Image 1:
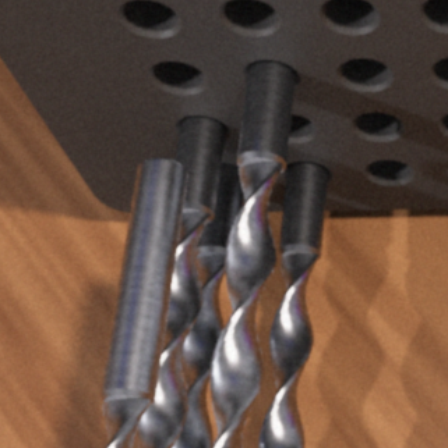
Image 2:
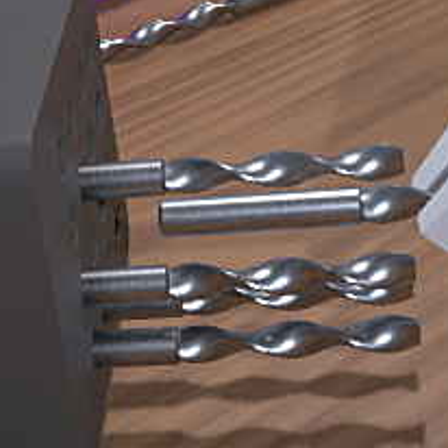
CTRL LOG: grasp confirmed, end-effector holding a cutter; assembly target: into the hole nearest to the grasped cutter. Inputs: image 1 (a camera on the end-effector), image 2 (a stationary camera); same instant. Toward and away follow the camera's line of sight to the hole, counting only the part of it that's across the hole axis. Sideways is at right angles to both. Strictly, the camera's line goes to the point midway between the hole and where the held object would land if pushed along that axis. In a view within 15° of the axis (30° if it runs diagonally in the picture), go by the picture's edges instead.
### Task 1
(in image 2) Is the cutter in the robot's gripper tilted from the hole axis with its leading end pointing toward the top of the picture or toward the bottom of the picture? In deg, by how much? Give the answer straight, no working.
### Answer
0°
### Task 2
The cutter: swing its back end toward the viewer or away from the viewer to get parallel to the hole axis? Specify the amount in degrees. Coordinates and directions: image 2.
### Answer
0°
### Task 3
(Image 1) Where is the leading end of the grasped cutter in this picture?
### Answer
(163, 167)
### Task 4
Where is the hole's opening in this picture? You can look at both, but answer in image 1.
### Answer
(178, 78)
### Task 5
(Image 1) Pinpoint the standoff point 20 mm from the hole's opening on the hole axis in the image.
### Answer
(154, 225)
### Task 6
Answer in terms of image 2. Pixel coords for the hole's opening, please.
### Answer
(74, 224)
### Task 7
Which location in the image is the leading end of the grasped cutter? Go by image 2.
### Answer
(160, 218)
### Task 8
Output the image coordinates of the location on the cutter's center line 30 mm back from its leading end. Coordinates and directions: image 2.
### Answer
(373, 204)
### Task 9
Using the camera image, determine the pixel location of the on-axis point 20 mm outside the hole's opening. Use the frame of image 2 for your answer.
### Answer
(213, 215)
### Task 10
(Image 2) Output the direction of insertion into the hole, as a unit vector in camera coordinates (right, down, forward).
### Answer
[-0.99, 0.09, 0.13]
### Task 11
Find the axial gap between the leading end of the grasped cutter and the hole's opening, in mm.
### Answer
12.5 mm
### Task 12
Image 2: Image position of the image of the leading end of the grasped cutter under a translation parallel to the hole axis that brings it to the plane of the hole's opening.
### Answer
(74, 224)
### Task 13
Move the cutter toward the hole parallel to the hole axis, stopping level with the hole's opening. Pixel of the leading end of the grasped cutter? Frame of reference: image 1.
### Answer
(178, 78)
